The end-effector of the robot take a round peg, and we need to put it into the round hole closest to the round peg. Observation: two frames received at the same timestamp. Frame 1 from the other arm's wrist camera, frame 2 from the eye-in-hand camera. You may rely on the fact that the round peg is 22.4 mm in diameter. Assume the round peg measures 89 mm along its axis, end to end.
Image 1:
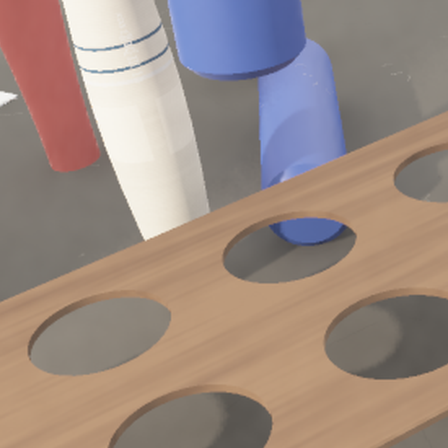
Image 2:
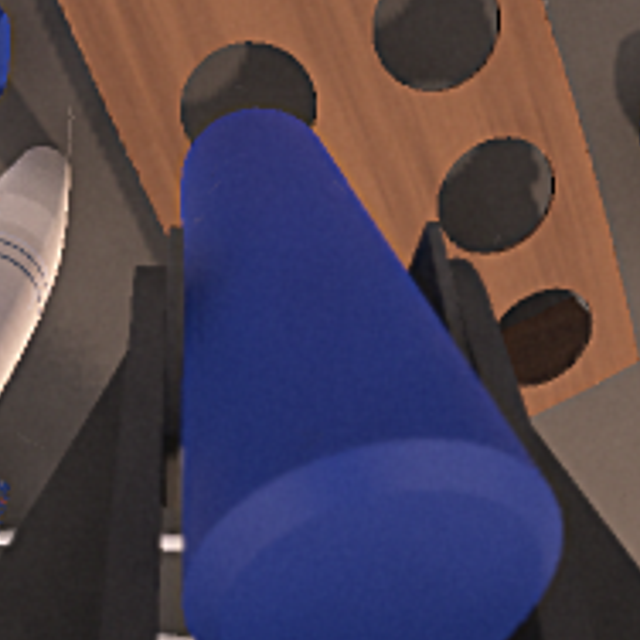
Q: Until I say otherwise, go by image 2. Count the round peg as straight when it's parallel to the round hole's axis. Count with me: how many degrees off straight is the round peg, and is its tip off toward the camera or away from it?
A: 4 degrees, away from the camera.
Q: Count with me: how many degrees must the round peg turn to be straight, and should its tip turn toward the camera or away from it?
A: 4 degrees, toward the camera.
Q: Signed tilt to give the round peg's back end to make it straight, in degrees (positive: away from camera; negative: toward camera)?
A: +4°
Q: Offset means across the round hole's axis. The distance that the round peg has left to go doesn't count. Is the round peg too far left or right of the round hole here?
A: left
